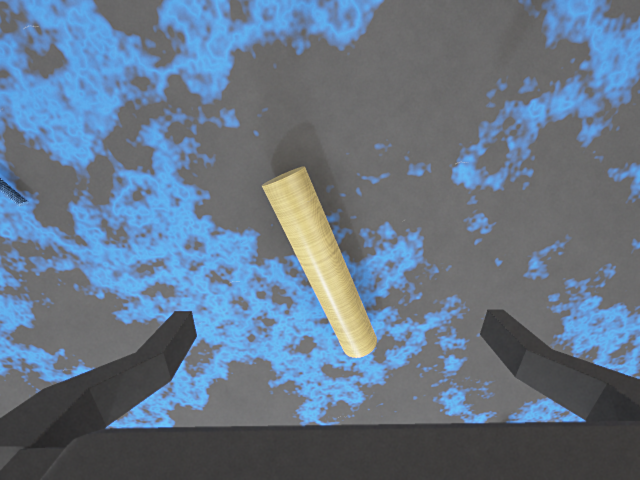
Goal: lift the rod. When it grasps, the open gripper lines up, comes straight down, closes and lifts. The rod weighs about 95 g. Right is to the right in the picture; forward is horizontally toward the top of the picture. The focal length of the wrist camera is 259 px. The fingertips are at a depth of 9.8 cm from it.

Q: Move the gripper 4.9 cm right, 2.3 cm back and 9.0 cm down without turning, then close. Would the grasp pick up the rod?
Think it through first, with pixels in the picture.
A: Open fingertips: (321, 264) and (469, 264)
Their height above the table: 1.6 cm
Way in: a finger hits the rod at (321, 269).
Answer: No.

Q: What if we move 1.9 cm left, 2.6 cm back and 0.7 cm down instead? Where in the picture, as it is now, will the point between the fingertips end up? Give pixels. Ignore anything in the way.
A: (294, 361)

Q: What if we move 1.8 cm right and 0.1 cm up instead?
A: (388, 323)

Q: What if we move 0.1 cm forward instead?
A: (340, 321)

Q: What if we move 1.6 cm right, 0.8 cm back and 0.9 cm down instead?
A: (375, 323)

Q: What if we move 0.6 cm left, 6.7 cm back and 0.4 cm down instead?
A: (323, 428)

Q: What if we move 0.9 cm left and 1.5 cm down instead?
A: (315, 300)

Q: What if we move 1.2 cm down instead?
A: (338, 304)
